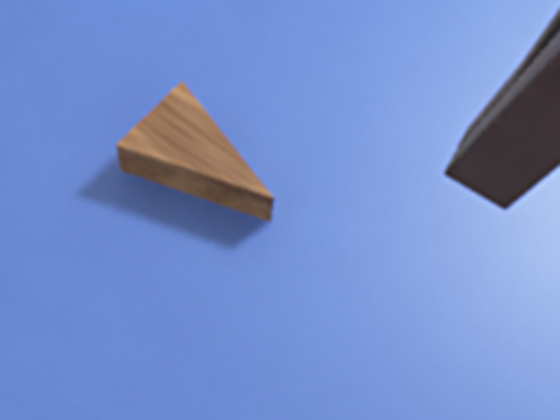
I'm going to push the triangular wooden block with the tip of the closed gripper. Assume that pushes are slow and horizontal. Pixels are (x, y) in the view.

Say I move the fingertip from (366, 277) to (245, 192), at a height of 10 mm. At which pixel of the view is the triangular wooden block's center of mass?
(190, 152)

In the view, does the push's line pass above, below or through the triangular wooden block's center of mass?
Through it

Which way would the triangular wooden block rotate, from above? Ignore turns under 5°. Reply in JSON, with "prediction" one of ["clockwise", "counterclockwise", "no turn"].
{"prediction": "no turn"}
